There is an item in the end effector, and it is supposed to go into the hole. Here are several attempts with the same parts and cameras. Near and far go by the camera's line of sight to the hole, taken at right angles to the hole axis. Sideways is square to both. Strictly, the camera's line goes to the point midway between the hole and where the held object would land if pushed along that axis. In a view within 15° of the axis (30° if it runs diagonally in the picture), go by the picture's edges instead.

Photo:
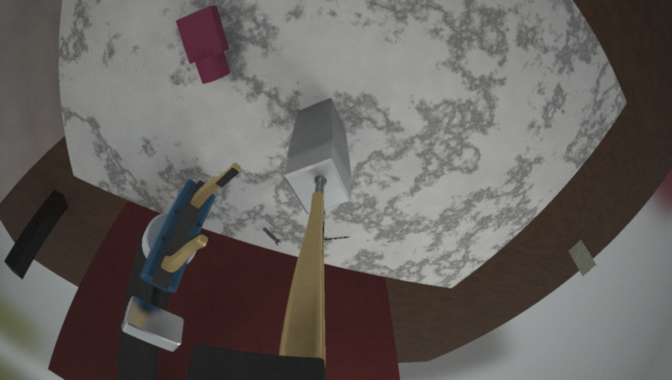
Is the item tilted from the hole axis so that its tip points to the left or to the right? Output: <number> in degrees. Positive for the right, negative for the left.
0

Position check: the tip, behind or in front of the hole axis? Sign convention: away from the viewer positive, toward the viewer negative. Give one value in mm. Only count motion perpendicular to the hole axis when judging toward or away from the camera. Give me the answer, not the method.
-1.5

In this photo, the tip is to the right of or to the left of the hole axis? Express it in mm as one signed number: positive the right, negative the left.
+0.3

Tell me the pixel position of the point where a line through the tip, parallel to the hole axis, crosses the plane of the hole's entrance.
[320, 179]

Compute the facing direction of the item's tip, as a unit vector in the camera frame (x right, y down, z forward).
[0.00, -0.59, 0.81]

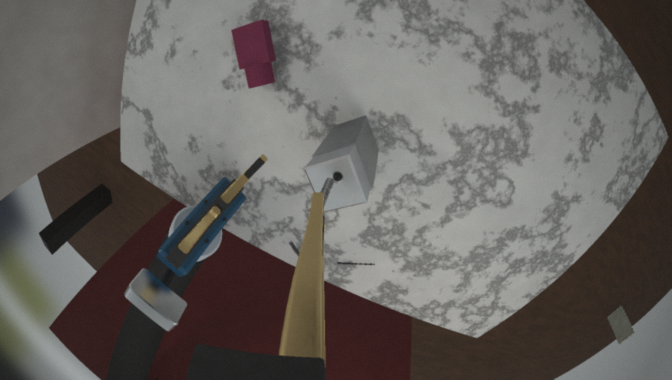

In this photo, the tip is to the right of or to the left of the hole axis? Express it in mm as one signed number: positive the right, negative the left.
-2.9

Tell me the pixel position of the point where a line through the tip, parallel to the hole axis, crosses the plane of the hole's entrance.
[332, 176]

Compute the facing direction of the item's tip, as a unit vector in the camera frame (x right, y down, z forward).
[0.22, -0.56, 0.80]

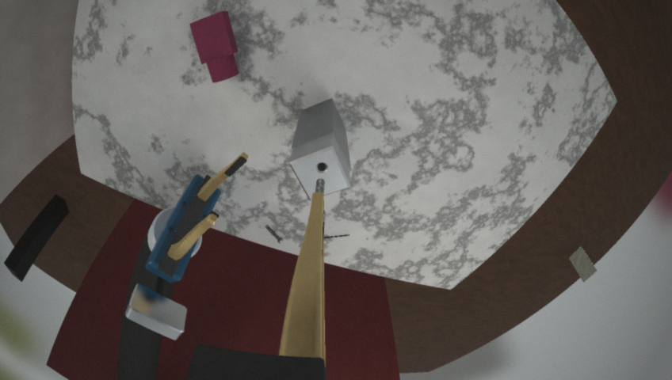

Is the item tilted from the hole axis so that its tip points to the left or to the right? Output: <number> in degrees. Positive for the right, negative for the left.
0

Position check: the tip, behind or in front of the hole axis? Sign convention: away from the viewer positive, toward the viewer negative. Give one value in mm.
0.0

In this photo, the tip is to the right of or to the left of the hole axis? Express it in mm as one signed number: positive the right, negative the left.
0.0

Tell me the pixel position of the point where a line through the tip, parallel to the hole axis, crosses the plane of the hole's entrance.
[321, 167]

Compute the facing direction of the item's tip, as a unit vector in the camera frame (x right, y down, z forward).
[0.00, -0.55, 0.83]

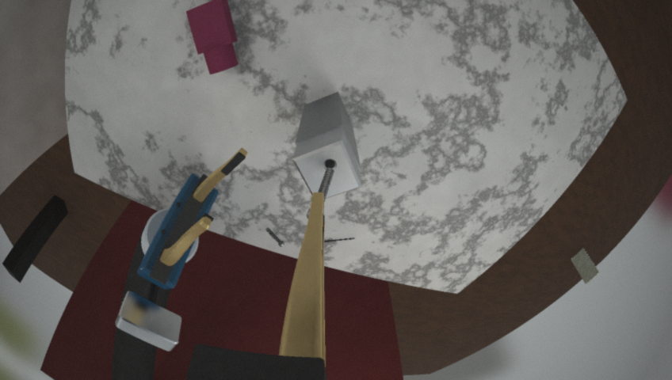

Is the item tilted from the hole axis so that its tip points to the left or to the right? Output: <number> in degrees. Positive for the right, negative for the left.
+12

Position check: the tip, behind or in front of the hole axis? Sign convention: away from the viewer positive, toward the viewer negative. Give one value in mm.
+2.4

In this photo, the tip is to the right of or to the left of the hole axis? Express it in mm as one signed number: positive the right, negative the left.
+0.4

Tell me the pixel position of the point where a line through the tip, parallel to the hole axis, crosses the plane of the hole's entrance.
[330, 168]

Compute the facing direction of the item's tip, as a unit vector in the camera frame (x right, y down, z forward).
[0.23, -0.74, 0.64]

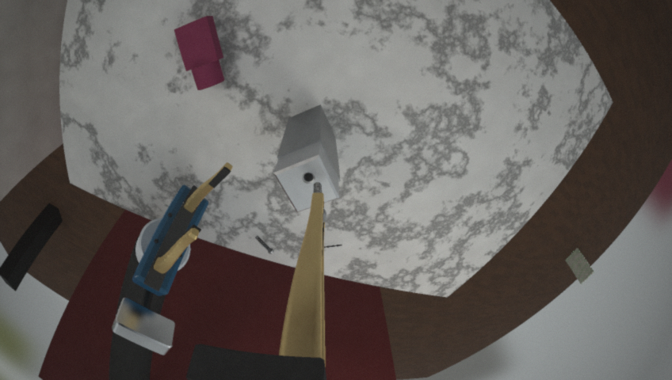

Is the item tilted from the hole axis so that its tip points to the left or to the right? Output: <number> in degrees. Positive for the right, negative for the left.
-2

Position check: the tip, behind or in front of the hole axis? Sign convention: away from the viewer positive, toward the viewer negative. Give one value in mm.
+1.3

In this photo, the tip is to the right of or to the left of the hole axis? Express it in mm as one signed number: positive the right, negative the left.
+6.9

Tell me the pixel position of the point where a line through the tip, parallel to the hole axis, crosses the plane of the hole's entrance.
[317, 180]

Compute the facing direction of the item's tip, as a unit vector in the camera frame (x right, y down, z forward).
[-0.08, -0.48, 0.87]

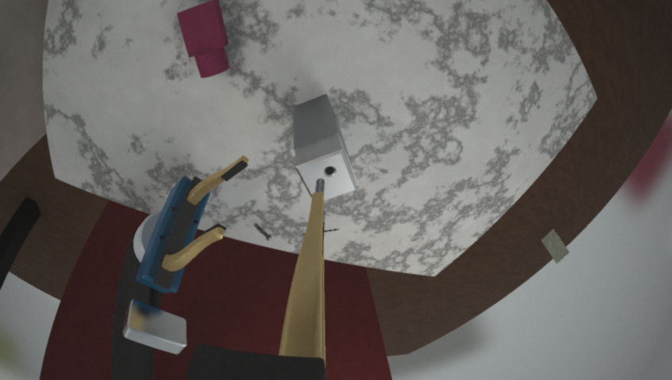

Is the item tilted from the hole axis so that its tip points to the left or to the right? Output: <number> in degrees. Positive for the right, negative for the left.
+6

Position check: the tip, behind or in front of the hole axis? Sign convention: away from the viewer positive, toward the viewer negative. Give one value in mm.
-0.7

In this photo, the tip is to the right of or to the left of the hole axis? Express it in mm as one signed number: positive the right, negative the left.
-7.5

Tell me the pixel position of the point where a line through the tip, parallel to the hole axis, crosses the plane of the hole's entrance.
[319, 172]

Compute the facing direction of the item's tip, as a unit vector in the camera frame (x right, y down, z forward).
[0.00, -0.55, 0.83]

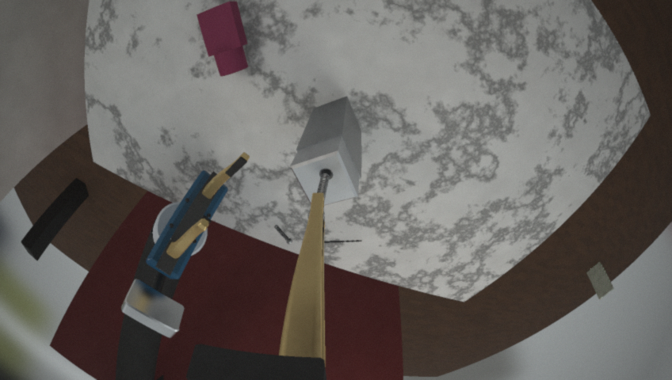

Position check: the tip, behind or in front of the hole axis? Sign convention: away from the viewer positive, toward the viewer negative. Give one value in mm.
+1.4

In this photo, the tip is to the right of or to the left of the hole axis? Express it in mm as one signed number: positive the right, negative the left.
-0.2

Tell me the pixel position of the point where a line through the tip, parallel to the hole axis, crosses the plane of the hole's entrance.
[325, 176]

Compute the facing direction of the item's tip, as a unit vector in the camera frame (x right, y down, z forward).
[0.11, -0.64, 0.76]

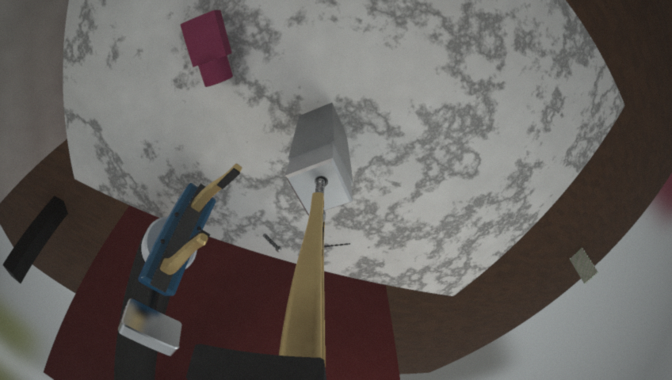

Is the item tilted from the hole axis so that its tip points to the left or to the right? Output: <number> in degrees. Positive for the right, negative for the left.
0

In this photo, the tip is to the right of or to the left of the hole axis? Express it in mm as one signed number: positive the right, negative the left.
-0.5

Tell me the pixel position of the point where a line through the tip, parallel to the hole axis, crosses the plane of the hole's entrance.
[320, 181]

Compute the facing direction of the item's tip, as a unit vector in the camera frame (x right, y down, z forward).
[0.00, -0.55, 0.83]
